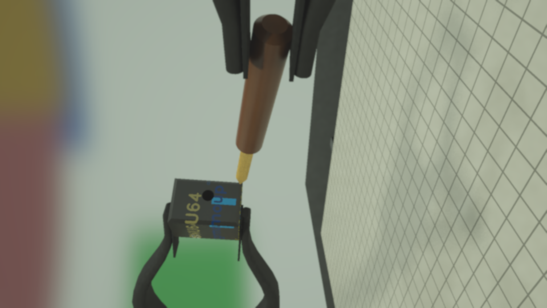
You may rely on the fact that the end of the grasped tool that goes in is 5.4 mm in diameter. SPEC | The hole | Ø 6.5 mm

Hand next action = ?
Tilt the grasped tool's rear end 4 degrees to the left, pivoting on its tip. Shift the grasped tool 16.7 mm to the left and 6.5 mm away from the viewer. Then push it straight in.
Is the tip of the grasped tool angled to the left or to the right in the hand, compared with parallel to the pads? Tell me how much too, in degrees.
6 degrees left
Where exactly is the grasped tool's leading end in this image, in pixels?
(240, 183)
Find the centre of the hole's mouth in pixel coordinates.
(208, 195)
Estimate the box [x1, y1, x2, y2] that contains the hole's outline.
[202, 189, 214, 200]
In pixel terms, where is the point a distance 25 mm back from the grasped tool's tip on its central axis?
(245, 160)
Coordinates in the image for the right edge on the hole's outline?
(214, 194)
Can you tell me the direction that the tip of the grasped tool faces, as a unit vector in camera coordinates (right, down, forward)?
[-0.16, 0.44, 0.88]
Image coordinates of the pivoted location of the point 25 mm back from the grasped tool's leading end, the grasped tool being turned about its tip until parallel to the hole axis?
(240, 160)
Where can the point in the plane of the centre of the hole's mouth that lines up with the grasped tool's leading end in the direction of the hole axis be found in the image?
(239, 204)
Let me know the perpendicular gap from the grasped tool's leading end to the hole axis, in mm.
18.0
